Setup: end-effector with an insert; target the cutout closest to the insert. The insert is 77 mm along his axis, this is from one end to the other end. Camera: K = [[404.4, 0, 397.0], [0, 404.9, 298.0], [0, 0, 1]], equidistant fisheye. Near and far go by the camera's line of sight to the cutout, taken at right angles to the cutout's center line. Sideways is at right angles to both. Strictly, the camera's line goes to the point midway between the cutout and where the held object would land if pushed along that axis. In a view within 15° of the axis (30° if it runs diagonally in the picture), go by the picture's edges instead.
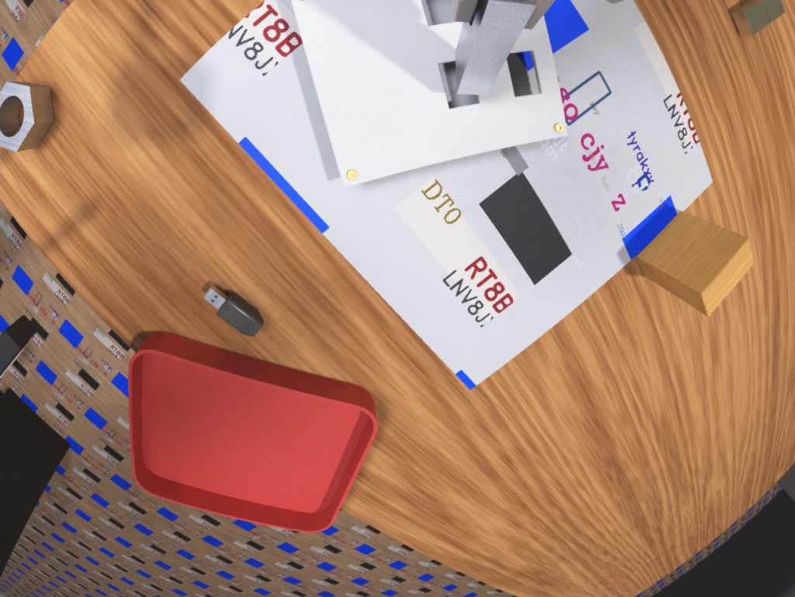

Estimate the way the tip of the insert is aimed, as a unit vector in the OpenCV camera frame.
[0.02, -0.14, 0.99]
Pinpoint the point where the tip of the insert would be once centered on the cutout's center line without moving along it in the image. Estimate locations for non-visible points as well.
(469, 80)
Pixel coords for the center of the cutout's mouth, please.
(459, 83)
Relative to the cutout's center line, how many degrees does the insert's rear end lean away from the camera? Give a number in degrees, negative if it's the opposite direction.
-2
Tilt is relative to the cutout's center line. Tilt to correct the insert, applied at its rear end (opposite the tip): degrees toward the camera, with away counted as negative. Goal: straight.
-2°
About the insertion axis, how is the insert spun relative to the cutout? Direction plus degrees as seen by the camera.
CW 15°
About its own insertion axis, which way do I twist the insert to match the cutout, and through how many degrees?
Counterclockwise, through 15 degrees.
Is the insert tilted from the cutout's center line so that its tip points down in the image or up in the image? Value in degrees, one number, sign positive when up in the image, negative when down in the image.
-19
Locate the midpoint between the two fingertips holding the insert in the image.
(490, 8)
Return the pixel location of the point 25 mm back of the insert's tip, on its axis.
(479, 49)
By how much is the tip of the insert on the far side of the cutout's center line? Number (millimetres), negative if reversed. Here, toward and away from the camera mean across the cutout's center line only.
2
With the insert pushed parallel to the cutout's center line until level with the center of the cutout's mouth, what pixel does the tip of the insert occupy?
(460, 77)
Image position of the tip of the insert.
(470, 74)
